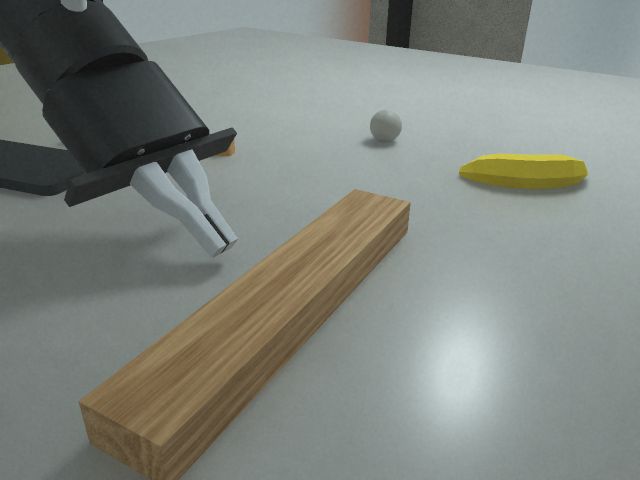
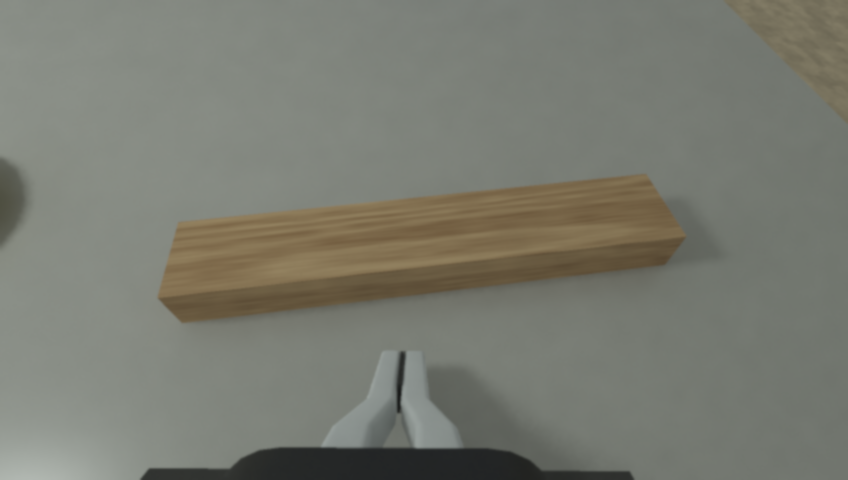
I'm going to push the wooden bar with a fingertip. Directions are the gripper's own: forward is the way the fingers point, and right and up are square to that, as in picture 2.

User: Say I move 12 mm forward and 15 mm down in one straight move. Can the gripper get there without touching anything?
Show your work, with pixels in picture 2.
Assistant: Path of the gripper's tip: (403, 364) to (405, 381)
Height above the table: 12 mm to -8 mm
After 7 mm, a finger hits the table at (421, 384).
Answer: No

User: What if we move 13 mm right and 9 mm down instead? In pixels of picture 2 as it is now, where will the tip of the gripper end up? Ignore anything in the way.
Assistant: (435, 383)

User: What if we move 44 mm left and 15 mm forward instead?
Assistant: (302, 345)

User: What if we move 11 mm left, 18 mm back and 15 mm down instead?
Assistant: (372, 426)
